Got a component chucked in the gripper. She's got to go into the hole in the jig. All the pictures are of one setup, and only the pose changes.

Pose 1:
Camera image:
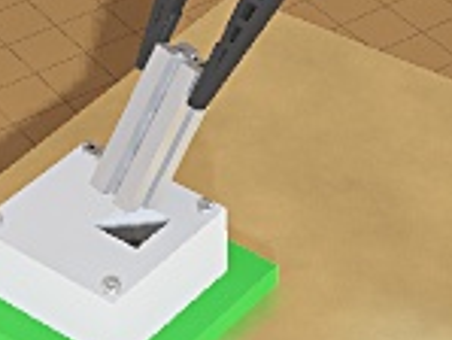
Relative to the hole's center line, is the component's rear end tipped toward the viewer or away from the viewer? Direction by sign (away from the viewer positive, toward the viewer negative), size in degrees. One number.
15

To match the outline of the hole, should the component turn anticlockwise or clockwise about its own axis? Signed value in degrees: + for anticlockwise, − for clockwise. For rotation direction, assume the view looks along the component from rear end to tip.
2

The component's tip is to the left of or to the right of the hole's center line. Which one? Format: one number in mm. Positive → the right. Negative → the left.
-3.3

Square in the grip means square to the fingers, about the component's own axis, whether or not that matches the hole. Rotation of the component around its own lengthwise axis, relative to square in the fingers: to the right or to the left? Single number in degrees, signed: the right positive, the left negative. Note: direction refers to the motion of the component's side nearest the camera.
-2

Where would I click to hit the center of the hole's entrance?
(133, 223)

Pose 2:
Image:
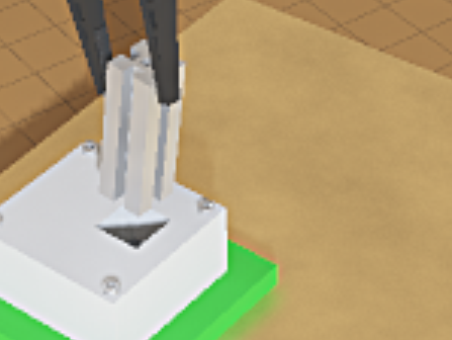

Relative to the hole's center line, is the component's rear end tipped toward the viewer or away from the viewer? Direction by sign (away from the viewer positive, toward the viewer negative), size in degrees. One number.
-1

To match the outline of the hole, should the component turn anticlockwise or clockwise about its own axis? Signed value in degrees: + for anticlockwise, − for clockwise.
0

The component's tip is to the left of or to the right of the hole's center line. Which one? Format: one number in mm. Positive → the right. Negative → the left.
1.7

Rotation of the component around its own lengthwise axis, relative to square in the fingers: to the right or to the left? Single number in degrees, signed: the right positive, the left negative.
0

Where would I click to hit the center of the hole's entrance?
(133, 223)
